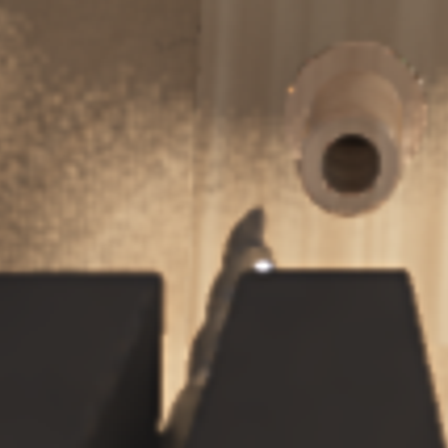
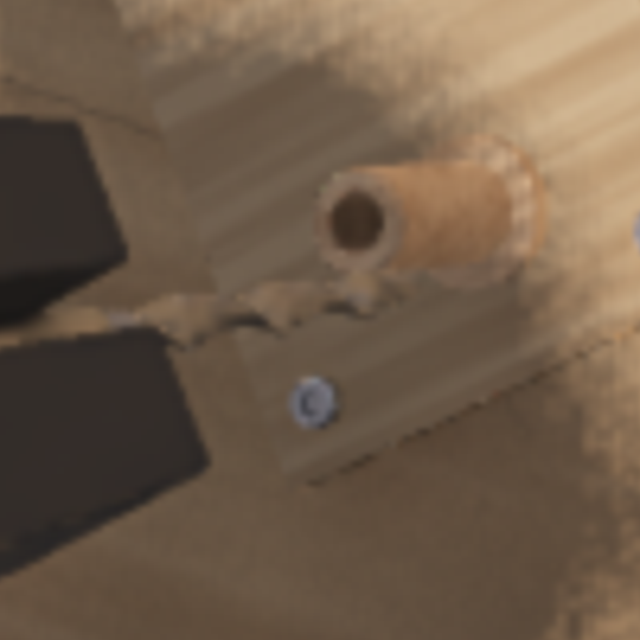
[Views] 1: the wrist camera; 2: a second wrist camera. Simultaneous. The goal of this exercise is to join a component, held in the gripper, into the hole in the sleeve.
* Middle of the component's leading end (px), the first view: (254, 230)
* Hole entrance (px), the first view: (350, 165)
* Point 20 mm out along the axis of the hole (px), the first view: (341, 264)
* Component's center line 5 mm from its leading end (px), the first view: (247, 255)
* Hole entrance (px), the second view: (354, 222)
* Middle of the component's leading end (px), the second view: (400, 291)
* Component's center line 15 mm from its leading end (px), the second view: (251, 313)
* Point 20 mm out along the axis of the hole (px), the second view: (149, 241)
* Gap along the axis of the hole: 3 mm
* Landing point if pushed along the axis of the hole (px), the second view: (428, 287)
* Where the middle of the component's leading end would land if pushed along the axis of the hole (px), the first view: (258, 215)
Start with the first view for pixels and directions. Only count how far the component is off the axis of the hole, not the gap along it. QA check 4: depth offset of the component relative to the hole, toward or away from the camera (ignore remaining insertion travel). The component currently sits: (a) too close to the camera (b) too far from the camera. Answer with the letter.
b
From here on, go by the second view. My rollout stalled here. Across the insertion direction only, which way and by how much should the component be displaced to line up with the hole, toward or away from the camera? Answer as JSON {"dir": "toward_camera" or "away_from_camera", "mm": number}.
{"dir": "away_from_camera", "mm": 5}
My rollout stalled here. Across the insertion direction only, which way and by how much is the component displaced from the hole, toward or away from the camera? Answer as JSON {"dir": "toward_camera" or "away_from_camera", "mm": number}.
{"dir": "toward_camera", "mm": 5}
